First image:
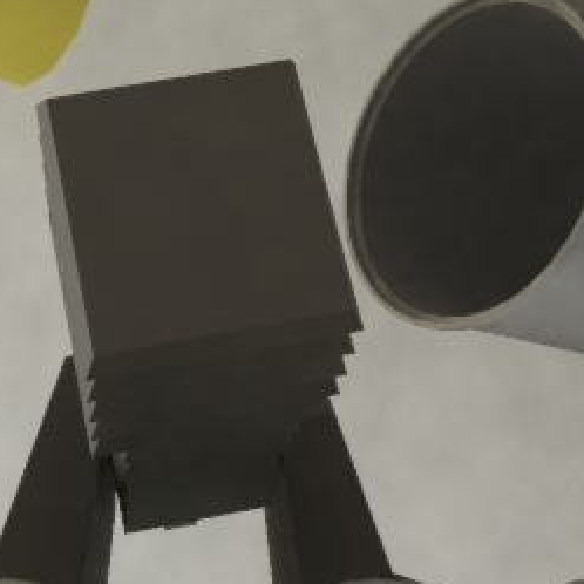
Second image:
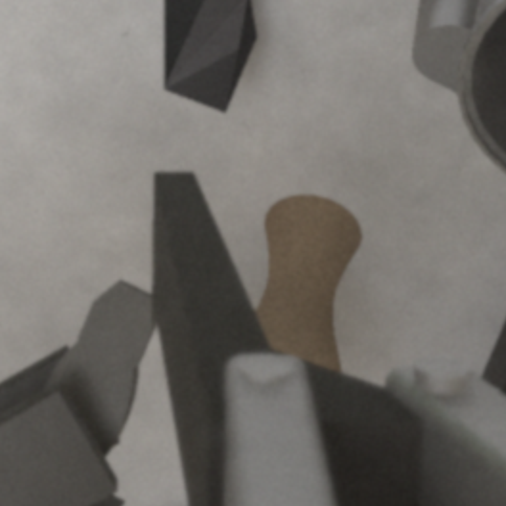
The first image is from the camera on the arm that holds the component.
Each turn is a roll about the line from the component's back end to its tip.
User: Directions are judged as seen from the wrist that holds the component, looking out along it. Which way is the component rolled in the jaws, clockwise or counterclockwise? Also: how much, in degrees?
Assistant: Counterclockwise, 11 degrees
